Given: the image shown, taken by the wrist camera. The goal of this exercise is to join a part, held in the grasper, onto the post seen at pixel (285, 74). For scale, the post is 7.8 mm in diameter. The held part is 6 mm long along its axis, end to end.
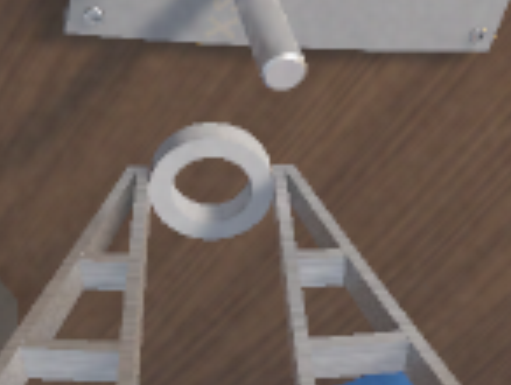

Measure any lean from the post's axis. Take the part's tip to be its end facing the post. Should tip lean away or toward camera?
toward
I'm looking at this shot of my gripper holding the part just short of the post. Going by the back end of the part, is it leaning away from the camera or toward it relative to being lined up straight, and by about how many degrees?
Toward the camera, 15°
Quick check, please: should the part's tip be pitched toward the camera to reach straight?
Yes
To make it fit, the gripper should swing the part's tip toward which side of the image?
Left
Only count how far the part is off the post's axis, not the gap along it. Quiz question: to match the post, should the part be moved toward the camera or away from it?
Toward it
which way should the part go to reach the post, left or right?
right
